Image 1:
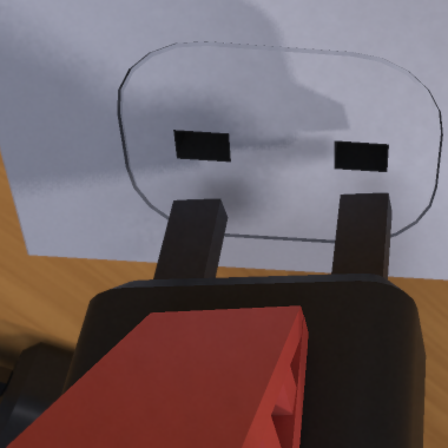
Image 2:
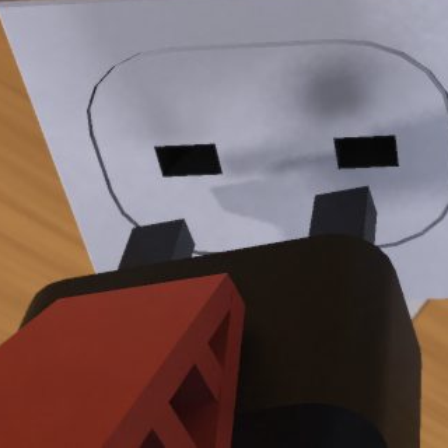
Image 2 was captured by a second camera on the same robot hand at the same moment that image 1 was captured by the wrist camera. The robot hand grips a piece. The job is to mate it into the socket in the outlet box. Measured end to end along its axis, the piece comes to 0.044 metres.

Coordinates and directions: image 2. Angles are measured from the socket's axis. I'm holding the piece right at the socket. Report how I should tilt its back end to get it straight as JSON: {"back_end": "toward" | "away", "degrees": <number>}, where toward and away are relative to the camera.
{"back_end": "away", "degrees": 8}
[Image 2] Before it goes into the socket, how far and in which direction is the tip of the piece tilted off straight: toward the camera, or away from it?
8° away from the camera
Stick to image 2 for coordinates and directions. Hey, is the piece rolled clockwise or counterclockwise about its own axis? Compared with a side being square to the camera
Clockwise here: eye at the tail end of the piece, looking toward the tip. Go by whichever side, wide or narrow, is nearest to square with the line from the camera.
counterclockwise
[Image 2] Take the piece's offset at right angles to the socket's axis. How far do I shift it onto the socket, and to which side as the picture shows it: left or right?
1.5 mm to the right
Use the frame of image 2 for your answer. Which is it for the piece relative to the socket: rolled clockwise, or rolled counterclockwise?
counterclockwise
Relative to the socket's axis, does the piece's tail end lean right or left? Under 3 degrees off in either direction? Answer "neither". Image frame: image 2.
neither
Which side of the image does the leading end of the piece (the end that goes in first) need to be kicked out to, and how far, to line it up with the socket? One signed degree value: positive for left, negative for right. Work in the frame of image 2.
2°
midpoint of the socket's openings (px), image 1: (282, 151)
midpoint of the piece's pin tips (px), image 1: (283, 203)
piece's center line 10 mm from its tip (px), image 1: (273, 266)
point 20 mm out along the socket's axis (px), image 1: (261, 256)
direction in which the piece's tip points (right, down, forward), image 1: [0.01, -0.74, 0.67]
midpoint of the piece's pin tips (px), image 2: (254, 217)
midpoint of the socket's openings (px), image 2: (277, 156)
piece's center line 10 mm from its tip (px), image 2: (241, 275)
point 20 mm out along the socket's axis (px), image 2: (258, 282)
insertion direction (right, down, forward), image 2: [0.00, -0.63, 0.77]
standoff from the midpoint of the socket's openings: 10.2 mm
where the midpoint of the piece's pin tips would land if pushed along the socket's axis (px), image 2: (264, 156)
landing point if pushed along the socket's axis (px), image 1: (293, 152)
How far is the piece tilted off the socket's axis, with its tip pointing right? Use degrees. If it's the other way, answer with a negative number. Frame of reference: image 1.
-1
